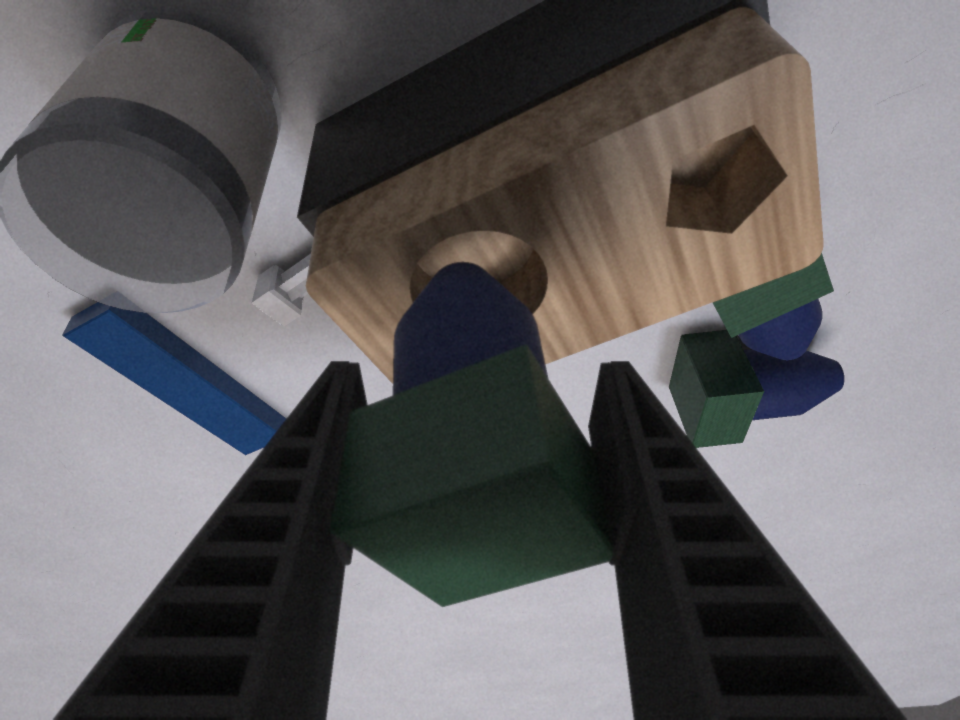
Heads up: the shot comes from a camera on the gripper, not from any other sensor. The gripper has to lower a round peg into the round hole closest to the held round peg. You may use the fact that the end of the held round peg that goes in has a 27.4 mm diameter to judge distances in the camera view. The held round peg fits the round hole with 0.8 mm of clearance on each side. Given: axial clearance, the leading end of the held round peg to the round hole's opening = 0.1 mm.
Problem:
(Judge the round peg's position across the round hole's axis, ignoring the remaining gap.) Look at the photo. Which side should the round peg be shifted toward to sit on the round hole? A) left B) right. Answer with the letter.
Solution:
B

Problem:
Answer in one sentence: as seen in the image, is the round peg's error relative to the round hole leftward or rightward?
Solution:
Its error is leftward.

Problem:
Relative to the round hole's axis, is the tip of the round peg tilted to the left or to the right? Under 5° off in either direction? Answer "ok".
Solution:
ok

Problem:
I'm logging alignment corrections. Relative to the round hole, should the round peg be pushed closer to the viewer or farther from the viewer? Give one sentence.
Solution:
It should be pushed farther from the viewer.

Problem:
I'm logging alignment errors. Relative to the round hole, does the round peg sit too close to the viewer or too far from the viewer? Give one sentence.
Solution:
It sits too close to the viewer.
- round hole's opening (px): (479,288)
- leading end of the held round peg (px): (461,285)
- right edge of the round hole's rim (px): (547,281)
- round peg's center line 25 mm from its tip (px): (469,375)
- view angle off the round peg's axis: 40°
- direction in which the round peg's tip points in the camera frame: [-0.08, -0.73, 0.68]
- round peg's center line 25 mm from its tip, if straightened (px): (469,375)
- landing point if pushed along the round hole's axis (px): (461,284)
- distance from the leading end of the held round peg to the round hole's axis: 3.9 mm
